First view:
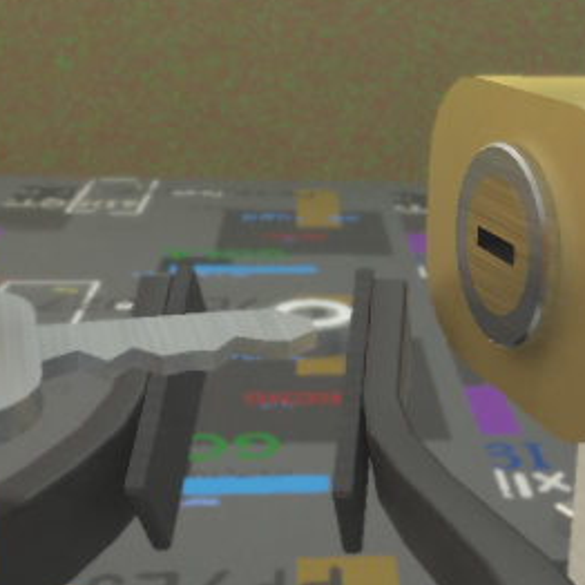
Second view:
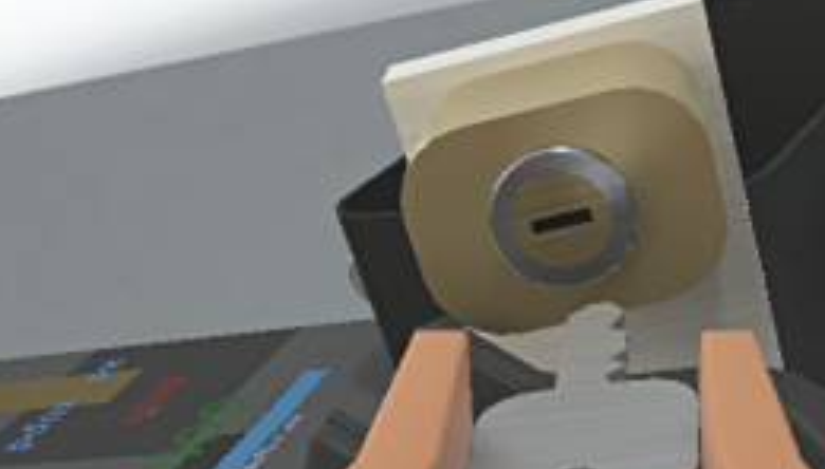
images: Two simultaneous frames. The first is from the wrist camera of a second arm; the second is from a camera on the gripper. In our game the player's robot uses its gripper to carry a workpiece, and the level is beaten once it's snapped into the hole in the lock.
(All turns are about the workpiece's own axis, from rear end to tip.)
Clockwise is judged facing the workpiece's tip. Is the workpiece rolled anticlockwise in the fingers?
no
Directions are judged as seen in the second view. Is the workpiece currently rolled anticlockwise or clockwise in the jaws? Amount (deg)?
8.8° anticlockwise
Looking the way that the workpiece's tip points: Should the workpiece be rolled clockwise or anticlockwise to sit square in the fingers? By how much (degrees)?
8.8° clockwise
